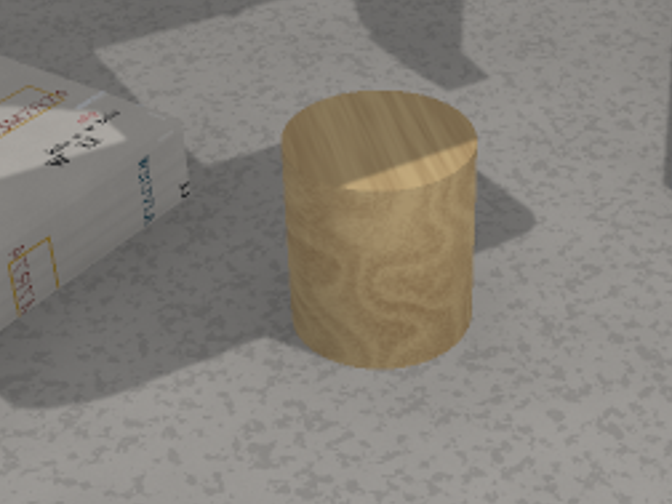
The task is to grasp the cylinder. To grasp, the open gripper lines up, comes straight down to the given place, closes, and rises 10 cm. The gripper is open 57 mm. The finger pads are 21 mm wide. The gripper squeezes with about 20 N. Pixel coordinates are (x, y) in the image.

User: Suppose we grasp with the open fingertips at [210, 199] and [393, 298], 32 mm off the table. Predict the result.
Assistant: A finger catches its edge, and pushes it aside.
